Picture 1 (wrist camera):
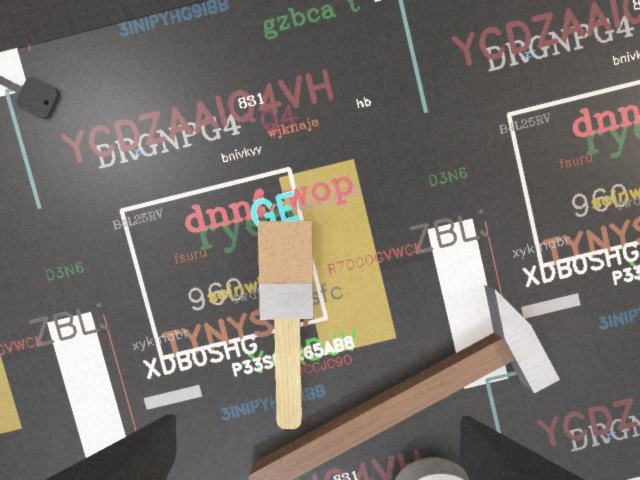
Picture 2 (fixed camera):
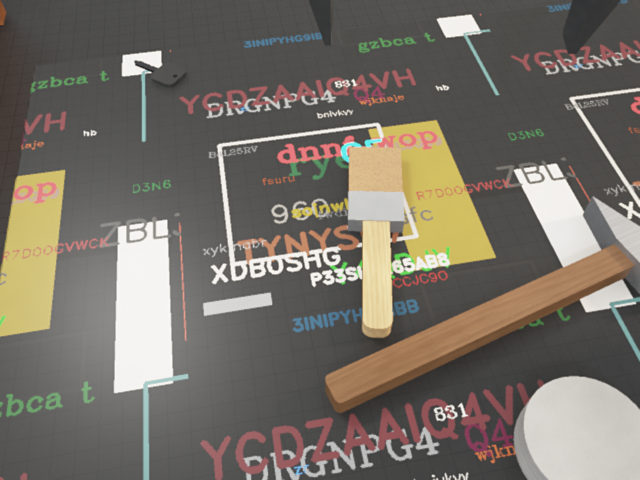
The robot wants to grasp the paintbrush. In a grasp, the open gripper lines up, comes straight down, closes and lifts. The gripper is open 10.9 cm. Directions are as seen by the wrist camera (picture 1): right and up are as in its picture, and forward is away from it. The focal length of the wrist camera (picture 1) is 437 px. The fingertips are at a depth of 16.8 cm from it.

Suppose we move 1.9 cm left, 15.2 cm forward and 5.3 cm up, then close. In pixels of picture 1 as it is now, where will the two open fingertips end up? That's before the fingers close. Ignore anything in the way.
(218, 269) and (367, 270)

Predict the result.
It's held firmly, and lifts cleanly.
